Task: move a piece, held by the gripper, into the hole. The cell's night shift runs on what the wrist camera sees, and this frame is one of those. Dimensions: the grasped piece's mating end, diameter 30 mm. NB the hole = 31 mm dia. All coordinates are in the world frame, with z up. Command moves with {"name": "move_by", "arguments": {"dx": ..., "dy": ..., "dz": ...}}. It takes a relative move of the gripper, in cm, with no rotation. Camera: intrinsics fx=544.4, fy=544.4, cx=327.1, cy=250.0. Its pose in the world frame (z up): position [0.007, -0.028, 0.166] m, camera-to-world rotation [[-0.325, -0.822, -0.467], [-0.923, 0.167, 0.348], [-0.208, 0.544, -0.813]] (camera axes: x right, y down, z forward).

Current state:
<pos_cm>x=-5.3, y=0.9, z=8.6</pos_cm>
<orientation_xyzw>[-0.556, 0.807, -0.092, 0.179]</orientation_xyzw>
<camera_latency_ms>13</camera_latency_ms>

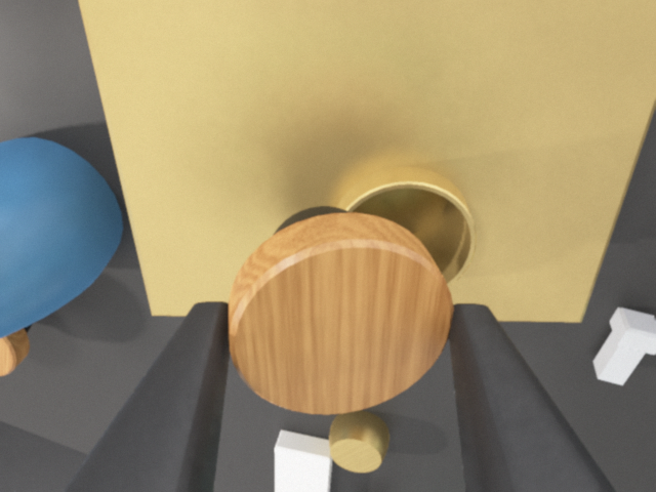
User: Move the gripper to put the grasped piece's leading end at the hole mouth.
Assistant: {"name": "move_by", "arguments": {"dx": -0.7, "dy": -1.7, "dz": -0.7}}
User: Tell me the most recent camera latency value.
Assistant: 13 ms
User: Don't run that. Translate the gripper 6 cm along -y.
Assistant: {"name": "move_by", "arguments": {"dx": 0.0, "dy": -6.0, "dz": 0.0}}
